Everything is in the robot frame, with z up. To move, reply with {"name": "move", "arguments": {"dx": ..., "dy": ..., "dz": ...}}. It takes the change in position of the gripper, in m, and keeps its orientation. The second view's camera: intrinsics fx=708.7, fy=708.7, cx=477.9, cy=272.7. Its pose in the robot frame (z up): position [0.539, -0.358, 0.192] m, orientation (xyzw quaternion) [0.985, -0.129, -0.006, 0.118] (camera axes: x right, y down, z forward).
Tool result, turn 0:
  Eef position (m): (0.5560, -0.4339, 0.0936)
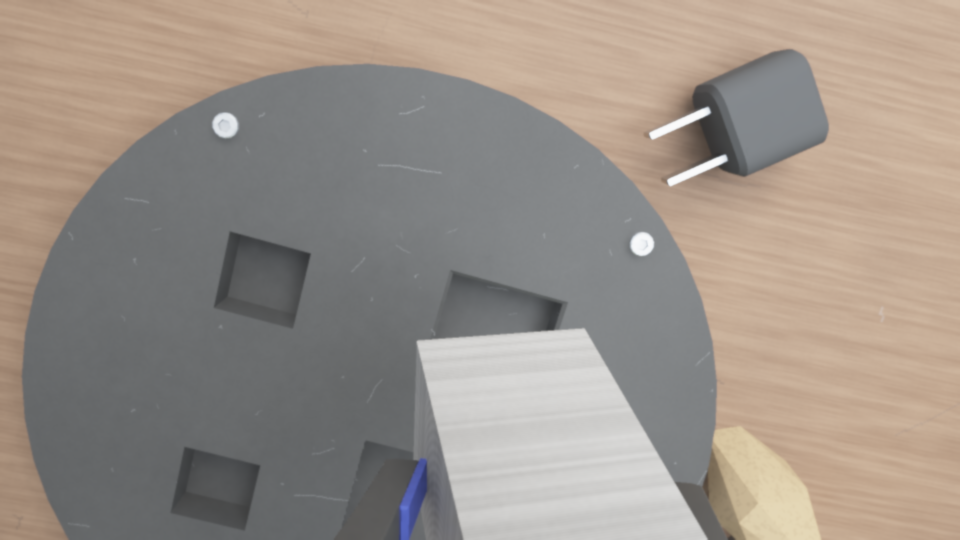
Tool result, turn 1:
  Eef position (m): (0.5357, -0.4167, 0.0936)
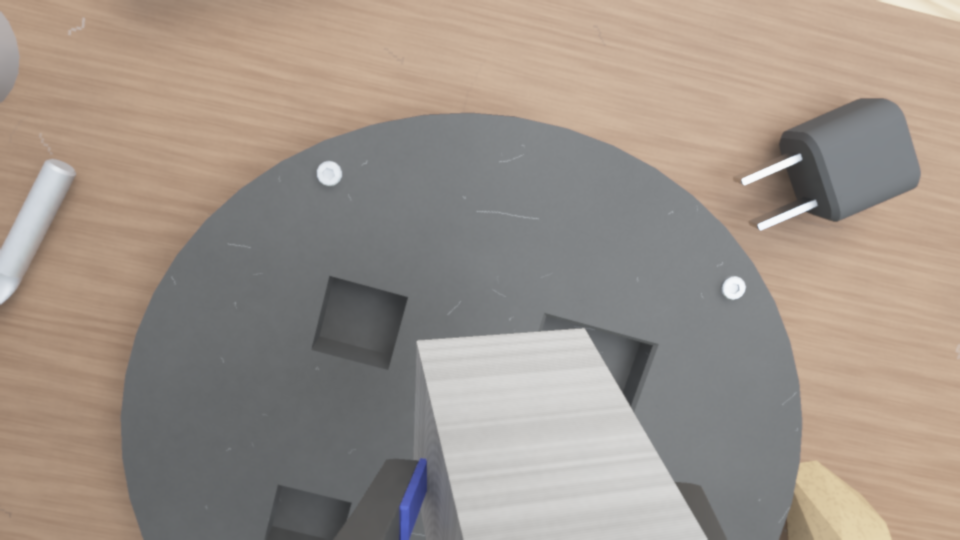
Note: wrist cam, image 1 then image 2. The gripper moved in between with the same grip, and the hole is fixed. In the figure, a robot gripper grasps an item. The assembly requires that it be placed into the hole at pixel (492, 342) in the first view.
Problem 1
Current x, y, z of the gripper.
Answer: (0.5357, -0.4167, 0.0936)

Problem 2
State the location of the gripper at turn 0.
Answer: (0.5560, -0.4339, 0.0936)

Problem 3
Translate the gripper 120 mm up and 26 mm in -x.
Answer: {"name": "move", "arguments": {"dx": -0.0260, "dy": 0.0000, "dz": 0.1200}}
